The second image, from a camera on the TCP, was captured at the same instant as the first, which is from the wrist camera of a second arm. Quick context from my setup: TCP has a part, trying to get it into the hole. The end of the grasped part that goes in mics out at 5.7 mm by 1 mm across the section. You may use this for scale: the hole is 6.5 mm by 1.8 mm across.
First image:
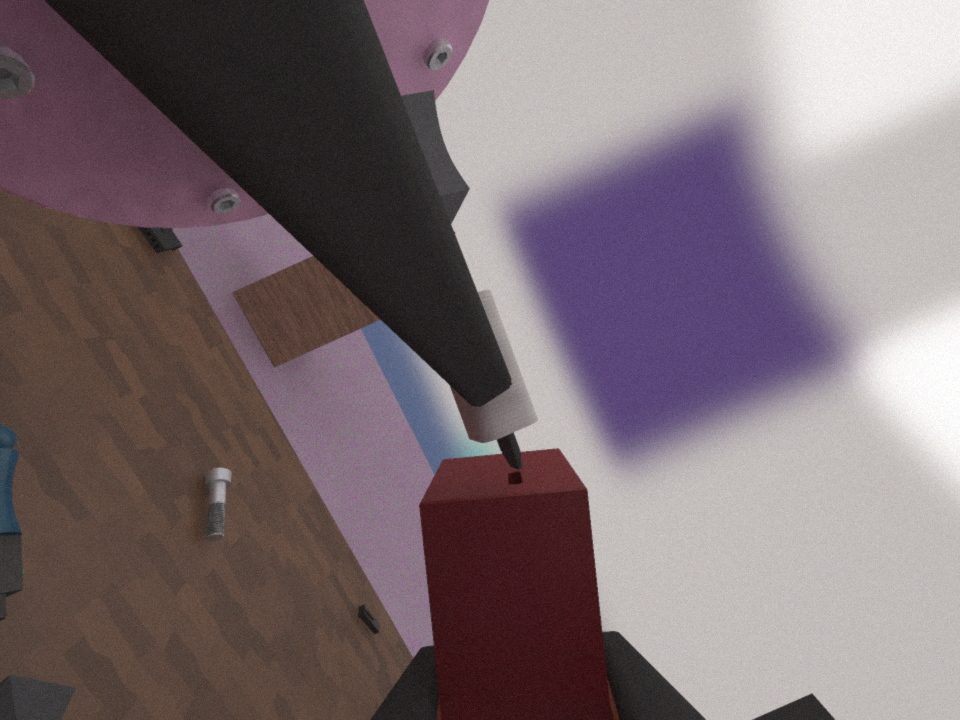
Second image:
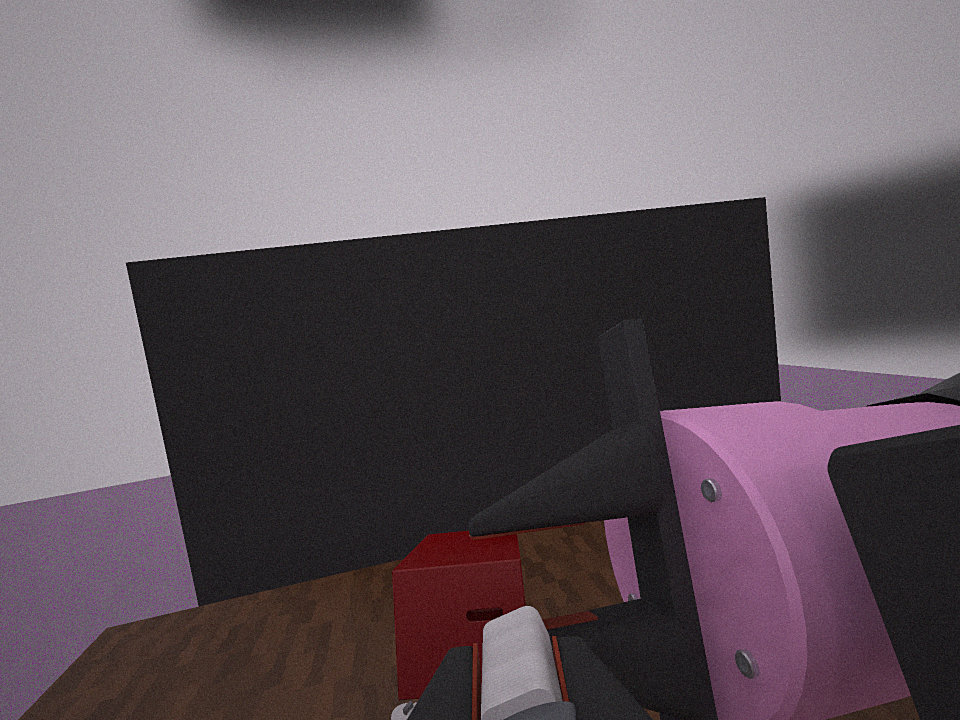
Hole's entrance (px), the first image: x=514, y=477
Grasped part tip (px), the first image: x=516, y=467
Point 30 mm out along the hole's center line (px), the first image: x=492, y=262
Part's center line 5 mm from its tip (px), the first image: x=502, y=430
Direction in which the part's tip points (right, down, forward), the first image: [0.35, 0.94, 0.00]
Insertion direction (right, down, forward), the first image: [0.10, 0.99, 0.00]
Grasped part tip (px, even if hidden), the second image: x=514, y=616
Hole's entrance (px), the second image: x=484, y=615
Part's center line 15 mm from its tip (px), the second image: x=520, y=683
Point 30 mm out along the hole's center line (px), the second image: x=472, y=709
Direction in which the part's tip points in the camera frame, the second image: [0.02, -0.03, 1.00]
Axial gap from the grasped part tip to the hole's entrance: 3 mm
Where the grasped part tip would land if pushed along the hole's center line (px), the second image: x=514, y=610
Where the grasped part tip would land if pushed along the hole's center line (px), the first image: x=518, y=488
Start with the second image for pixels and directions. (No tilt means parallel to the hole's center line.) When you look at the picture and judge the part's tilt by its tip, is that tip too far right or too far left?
The tip is too far left.
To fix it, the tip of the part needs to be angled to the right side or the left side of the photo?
It needs to be angled to the right side.
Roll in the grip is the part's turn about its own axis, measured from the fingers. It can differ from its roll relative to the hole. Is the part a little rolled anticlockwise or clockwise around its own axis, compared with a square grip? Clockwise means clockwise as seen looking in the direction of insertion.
Anticlockwise
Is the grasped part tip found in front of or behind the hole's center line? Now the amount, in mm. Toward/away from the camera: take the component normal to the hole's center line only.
In front, 1 mm
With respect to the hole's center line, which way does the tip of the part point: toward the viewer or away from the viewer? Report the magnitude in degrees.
Toward, 14 degrees
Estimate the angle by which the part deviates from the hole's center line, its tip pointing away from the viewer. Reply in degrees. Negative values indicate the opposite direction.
-14
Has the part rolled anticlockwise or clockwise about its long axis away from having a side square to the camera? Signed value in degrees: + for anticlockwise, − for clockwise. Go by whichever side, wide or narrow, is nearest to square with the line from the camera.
20
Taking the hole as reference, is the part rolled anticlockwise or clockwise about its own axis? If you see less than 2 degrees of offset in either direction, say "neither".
Anticlockwise
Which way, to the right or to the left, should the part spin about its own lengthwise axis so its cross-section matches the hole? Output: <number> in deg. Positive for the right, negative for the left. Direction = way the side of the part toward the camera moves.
19
